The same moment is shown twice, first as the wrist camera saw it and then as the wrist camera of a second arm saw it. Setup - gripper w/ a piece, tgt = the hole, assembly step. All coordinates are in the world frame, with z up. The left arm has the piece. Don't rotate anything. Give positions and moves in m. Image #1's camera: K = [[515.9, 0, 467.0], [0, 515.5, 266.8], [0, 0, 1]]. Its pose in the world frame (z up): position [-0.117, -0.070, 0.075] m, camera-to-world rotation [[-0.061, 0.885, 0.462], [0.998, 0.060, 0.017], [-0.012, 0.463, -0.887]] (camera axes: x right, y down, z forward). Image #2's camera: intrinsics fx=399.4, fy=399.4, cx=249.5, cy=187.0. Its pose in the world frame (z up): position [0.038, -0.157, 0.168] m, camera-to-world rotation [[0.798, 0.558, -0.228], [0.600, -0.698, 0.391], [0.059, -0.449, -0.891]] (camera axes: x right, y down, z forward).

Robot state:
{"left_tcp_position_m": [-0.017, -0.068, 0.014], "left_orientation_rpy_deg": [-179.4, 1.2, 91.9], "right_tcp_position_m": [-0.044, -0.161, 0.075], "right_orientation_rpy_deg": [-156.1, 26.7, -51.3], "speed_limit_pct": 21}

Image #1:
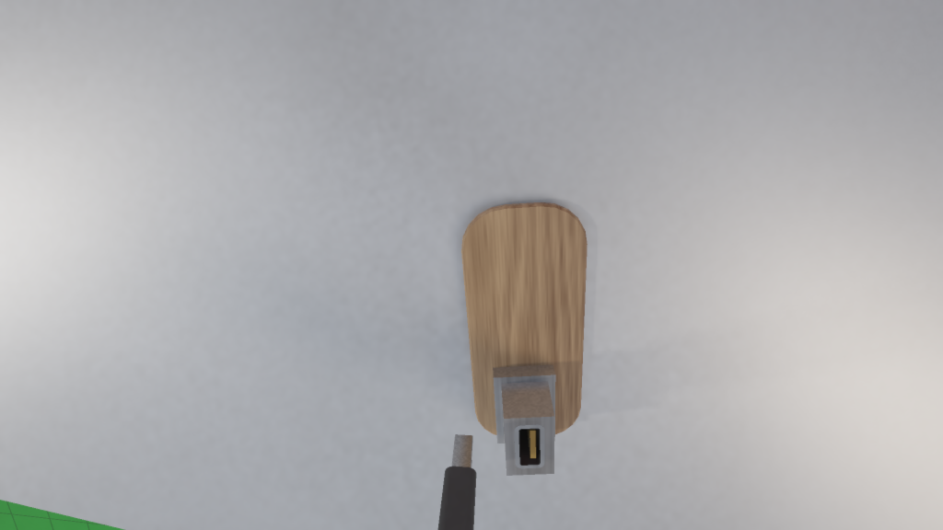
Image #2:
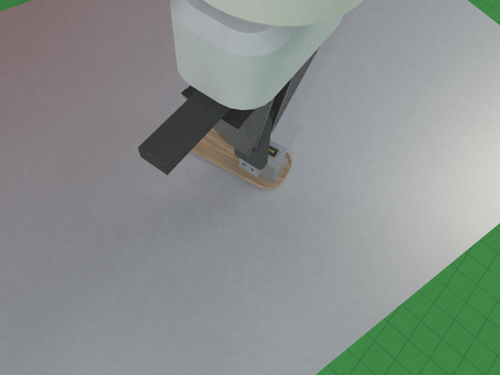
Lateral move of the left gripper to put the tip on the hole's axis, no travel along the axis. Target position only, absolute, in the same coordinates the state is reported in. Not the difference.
[-0.018, -0.051, 0.014]
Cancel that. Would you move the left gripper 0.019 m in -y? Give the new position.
[-0.017, -0.087, 0.014]
